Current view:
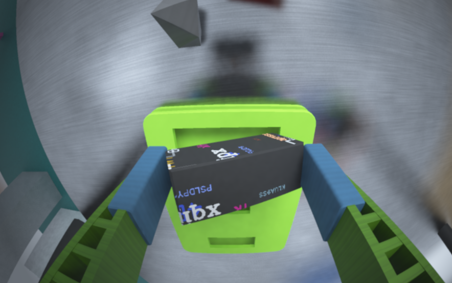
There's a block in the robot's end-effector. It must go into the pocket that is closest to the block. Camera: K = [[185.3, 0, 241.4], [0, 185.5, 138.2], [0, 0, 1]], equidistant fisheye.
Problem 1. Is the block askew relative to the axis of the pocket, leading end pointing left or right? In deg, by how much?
Left, 22.2°
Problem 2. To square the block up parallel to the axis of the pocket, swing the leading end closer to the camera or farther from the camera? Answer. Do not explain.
Closer
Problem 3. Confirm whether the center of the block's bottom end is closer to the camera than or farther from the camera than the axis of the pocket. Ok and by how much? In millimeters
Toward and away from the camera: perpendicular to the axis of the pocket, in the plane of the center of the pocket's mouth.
Closer, 1 mm
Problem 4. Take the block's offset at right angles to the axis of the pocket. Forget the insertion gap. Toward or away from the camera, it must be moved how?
Away from the camera
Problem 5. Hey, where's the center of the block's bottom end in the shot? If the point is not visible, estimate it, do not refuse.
(225, 162)
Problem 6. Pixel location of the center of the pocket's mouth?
(226, 149)
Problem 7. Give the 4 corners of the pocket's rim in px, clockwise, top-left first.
(172, 128), (280, 126), (276, 167), (179, 168)
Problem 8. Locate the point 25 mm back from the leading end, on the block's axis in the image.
(247, 181)
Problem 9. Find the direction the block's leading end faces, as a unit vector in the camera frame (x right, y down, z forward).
[-0.44, -0.19, 0.88]
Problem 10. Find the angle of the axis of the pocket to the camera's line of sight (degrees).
30.0°
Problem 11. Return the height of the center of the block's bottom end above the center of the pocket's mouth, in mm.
16 mm
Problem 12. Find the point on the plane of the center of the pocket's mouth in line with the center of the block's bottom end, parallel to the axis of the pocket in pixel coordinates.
(226, 147)
